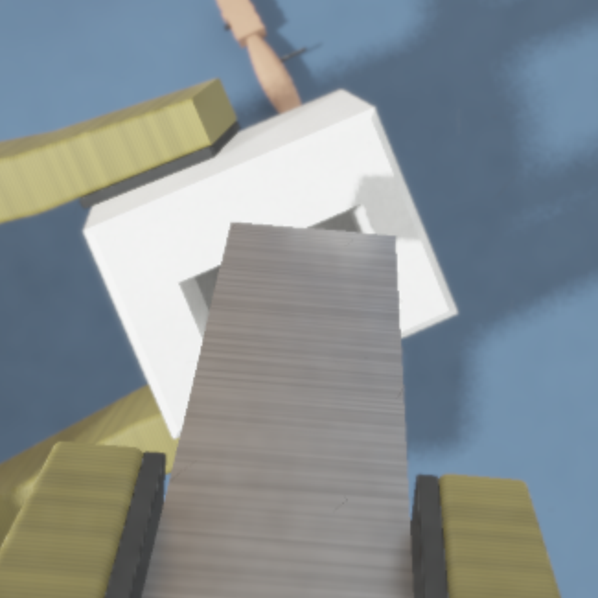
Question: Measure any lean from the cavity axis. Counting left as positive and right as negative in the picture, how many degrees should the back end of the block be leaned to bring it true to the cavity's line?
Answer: -8°
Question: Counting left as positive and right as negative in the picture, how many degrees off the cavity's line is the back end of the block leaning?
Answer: 8°
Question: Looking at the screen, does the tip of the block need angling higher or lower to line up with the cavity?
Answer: Lower
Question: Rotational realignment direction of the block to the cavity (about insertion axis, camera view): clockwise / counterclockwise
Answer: counterclockwise
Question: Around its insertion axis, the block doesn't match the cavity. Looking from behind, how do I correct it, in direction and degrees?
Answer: Counter-clockwise by 27°
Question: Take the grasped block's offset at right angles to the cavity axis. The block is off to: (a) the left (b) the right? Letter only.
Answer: b
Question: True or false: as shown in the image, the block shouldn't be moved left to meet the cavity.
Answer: False
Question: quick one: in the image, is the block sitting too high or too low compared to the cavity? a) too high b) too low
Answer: a
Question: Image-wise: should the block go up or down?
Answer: Down
